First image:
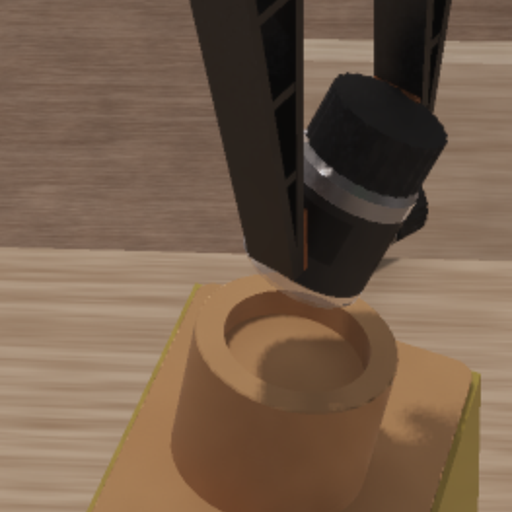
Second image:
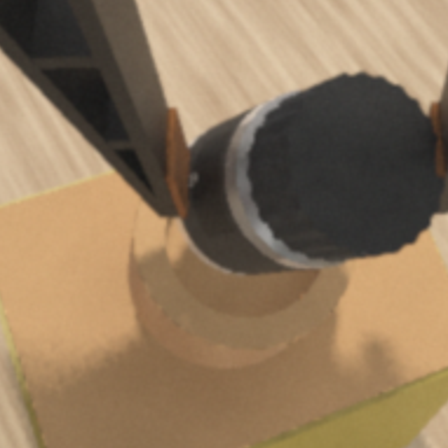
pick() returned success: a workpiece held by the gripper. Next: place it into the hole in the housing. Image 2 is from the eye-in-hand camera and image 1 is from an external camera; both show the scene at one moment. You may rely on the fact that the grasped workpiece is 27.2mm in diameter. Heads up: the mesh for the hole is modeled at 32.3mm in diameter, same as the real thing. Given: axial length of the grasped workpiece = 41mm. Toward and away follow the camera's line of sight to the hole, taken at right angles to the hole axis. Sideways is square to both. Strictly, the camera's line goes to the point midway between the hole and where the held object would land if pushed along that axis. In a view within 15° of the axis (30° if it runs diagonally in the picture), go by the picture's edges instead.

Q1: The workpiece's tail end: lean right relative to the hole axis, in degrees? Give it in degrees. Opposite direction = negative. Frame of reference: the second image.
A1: 19
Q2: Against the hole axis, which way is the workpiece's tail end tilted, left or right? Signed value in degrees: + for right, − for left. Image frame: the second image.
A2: 19
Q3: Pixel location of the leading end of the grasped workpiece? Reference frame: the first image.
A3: (297, 273)
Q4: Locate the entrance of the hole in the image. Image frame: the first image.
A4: (297, 340)
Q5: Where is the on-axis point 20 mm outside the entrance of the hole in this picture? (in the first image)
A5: (315, 270)
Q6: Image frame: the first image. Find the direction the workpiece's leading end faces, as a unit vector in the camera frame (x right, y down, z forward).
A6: [-0.44, 0.74, 0.51]
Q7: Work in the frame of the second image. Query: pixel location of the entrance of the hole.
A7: (246, 236)
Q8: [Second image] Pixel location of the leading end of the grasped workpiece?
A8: (238, 198)
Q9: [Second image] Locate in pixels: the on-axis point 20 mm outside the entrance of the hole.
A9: (264, 209)
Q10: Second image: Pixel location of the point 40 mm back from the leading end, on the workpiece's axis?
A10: (364, 164)
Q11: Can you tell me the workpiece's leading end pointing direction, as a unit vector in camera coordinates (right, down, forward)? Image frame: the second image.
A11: [-0.44, 0.17, 0.88]
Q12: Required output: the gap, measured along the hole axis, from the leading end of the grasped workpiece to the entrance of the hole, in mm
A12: 20.8 mm
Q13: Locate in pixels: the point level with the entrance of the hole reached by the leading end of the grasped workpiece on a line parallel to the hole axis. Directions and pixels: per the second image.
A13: (223, 227)
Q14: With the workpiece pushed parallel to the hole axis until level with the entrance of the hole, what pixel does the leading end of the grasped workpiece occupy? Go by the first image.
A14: (279, 346)
